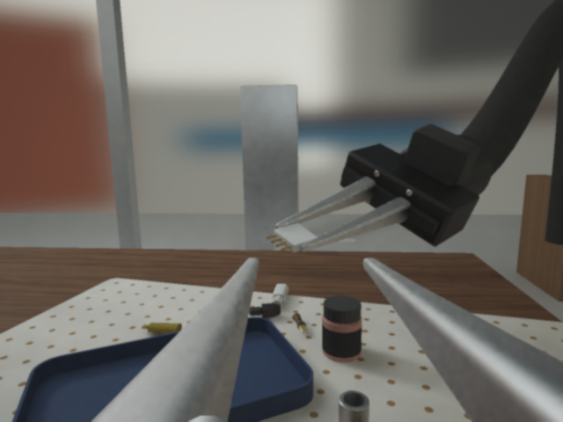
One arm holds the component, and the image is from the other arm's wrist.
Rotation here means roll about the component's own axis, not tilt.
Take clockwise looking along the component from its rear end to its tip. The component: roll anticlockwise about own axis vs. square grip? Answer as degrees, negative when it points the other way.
-4.3
